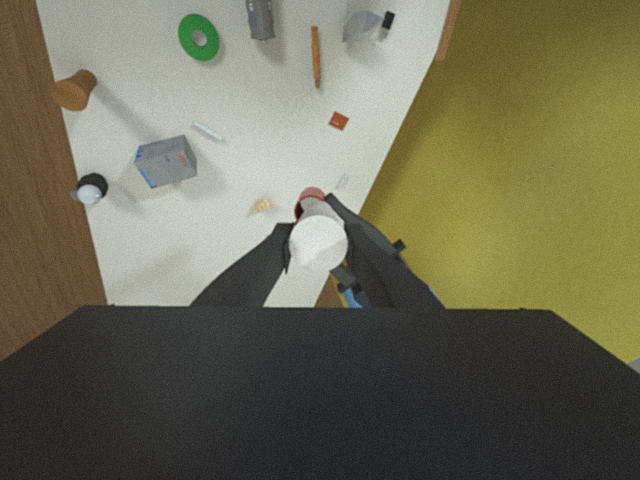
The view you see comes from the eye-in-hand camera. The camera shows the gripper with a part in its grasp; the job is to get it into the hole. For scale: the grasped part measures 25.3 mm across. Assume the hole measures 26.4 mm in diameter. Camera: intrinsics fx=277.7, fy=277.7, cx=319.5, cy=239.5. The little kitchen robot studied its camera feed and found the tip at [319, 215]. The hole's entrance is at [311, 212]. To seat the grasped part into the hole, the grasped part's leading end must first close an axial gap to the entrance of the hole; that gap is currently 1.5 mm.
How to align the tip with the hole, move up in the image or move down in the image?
up

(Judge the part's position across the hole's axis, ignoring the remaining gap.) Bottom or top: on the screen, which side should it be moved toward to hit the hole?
top

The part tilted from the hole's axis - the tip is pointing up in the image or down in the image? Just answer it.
down

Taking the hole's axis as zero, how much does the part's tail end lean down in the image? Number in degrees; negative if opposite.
-7
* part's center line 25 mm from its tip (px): [318, 218]
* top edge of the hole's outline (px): [310, 197]
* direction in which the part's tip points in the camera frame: [0.00, -0.19, 0.98]
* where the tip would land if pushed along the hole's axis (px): [319, 214]
